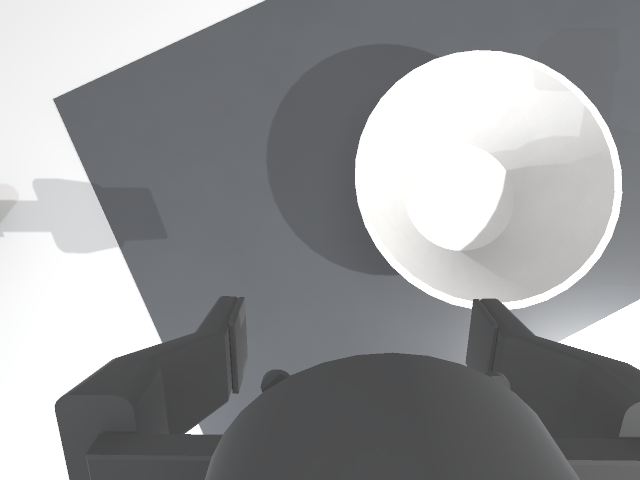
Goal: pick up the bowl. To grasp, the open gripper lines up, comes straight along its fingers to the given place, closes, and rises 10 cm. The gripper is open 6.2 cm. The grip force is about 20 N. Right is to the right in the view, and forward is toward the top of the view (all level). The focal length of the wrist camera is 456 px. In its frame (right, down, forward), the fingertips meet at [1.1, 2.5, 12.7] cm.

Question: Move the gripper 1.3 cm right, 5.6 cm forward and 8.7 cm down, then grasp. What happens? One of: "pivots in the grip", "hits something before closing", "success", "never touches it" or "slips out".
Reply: pivots in the grip

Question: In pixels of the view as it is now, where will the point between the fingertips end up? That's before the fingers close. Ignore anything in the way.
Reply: [369, 197]
